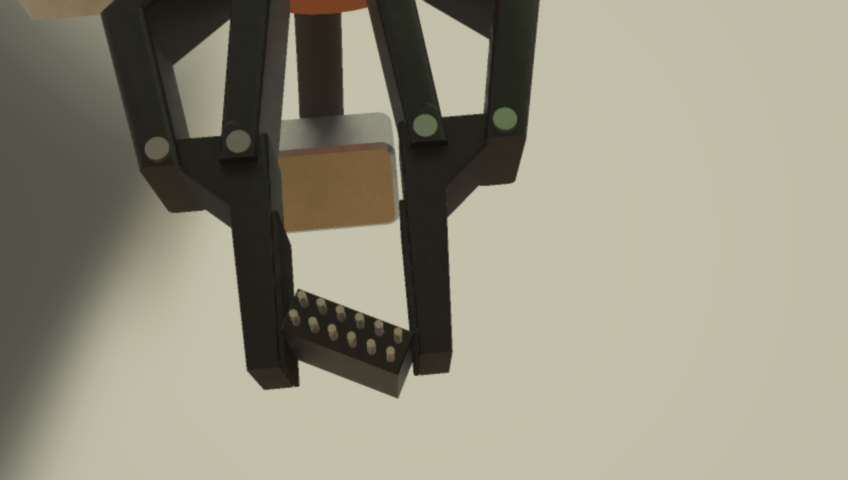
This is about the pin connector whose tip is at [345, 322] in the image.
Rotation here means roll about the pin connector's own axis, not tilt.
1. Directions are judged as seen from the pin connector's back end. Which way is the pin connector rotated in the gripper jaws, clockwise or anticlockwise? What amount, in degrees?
Anticlockwise, 26°

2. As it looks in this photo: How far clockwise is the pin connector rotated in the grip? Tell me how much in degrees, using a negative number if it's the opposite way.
26
